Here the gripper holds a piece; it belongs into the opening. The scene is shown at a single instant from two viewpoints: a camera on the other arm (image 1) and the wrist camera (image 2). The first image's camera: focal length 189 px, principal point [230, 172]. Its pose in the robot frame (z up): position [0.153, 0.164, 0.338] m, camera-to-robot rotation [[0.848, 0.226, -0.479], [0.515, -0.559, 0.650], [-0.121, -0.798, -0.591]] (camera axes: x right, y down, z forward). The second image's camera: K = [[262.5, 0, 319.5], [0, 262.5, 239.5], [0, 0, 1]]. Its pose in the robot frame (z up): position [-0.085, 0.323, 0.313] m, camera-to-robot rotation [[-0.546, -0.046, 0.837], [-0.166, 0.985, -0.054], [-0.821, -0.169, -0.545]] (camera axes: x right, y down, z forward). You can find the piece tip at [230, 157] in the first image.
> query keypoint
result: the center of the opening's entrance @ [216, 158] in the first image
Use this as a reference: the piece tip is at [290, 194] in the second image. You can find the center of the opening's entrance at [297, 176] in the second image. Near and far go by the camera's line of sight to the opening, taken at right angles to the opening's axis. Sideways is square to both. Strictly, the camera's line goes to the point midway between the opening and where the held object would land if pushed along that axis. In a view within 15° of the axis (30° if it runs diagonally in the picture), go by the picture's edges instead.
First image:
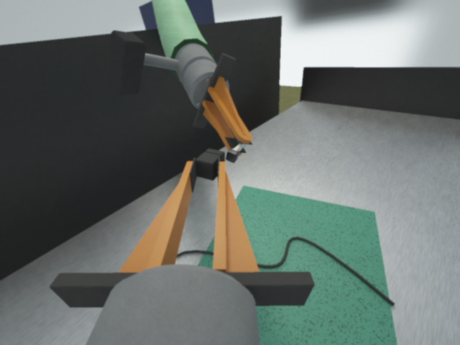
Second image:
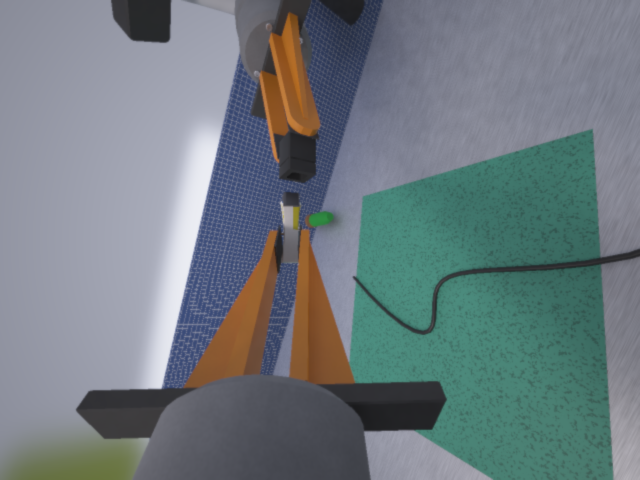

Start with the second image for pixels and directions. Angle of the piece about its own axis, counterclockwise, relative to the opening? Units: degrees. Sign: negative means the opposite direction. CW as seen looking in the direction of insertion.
+13
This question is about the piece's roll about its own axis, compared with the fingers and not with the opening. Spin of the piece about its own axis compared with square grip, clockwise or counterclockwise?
Clockwise
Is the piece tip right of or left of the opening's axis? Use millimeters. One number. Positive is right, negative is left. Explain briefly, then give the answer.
Tip at [290, 194], opening at [297, 176]
Gap along the axis ≈ 7.8 mm
Pushed straight in, it lands at [290, 182]
Its miss has a component of 6.4 px left
Scale that way ≈ 1.64 px/mm
Offset = 6.4 / 1.64 = 3.9 mm
Final answer: -3.9
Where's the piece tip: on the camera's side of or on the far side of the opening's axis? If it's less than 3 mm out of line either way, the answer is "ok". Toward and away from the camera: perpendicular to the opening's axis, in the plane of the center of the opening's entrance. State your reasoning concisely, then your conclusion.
The second image: tip at [290, 194], opening at [297, 176]
The first image: tip at [230, 157], opening at [216, 158]
Let g be the gap along the axis, d the offset away from the second image's camera, and s the offset to the right in the second image
s ≈ -3.9 mm
In the second image it looks 11.2 mm out along the axis: 0.93 g + 0.36 d = 11.2
In the first image it looks 9.2 mm across the axis (right is positive): 0.96 d + 0.28 s = 9.2
Solving: g = 7.9 mm, d = 10.7 mm
Final answer: Far side
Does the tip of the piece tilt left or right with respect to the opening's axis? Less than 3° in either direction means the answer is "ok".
ok
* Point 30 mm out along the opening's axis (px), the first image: [228, 145]
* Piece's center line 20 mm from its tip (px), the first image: [237, 149]
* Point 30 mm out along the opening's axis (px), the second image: [296, 226]
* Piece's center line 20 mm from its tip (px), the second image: [290, 225]
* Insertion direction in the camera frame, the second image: [-0.01, -0.99, 0.13]
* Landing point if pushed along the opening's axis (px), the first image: [227, 161]
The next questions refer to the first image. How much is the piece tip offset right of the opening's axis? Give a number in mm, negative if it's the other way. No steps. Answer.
+9.5
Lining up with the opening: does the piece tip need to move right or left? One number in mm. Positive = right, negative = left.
-9.5
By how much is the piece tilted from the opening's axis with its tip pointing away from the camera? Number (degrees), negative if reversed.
-1
